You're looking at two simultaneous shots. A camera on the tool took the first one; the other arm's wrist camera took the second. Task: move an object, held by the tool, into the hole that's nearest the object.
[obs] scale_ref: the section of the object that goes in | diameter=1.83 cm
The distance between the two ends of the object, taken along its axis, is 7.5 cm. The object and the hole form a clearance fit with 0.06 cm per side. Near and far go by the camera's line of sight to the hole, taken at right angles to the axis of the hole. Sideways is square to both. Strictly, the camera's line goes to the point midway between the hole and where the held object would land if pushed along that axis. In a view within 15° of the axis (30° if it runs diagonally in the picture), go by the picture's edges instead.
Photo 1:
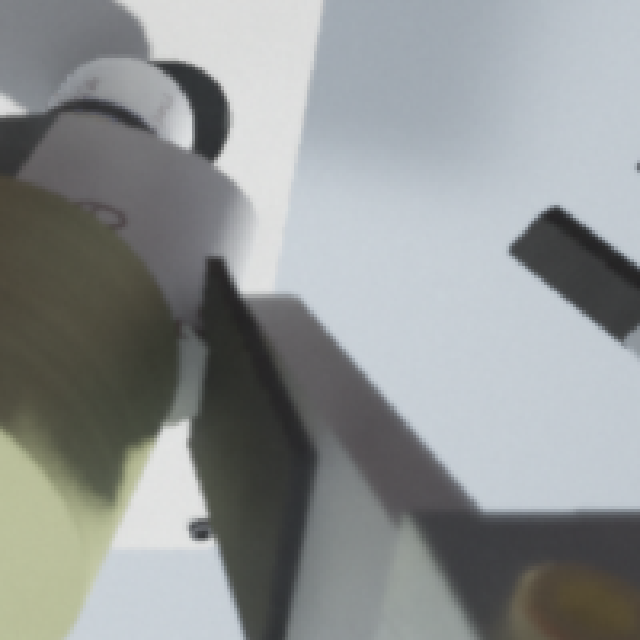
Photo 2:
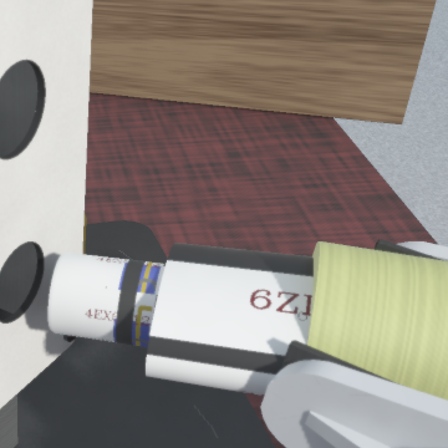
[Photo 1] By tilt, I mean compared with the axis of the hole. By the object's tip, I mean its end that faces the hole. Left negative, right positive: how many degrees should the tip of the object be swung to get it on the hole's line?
-19°

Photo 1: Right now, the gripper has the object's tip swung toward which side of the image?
Right

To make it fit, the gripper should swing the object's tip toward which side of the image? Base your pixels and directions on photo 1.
Left

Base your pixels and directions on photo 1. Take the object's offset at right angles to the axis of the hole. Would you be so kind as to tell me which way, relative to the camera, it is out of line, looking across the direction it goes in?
Toward the camera

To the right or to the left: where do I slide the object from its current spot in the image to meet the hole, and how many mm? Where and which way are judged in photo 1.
To the right, 4 mm

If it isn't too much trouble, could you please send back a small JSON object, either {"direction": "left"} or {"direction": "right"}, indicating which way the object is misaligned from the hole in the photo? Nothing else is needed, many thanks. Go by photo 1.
{"direction": "left"}

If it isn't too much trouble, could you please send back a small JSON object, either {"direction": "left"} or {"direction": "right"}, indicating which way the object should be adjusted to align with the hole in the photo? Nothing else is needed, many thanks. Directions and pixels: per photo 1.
{"direction": "right"}
